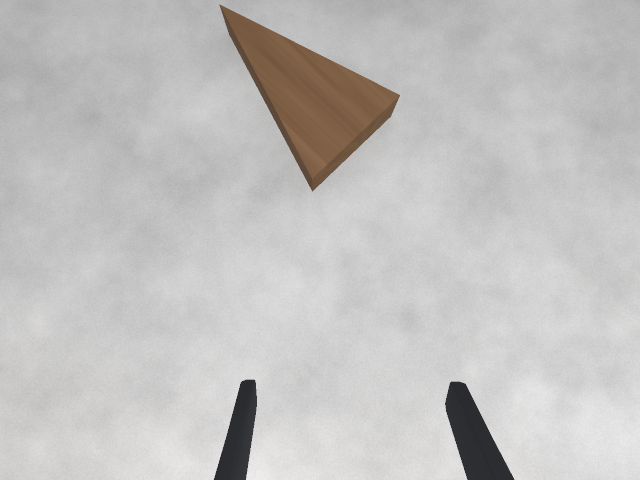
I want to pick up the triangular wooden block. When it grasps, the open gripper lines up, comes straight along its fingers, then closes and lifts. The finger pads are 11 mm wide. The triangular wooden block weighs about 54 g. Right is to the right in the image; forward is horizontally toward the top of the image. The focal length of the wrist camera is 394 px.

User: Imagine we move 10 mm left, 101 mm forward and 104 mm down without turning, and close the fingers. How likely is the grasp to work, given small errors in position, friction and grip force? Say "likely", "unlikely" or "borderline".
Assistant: borderline

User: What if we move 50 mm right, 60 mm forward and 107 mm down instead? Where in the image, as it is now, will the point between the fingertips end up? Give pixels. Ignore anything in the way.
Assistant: (423, 228)

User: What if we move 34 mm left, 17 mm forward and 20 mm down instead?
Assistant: (236, 318)
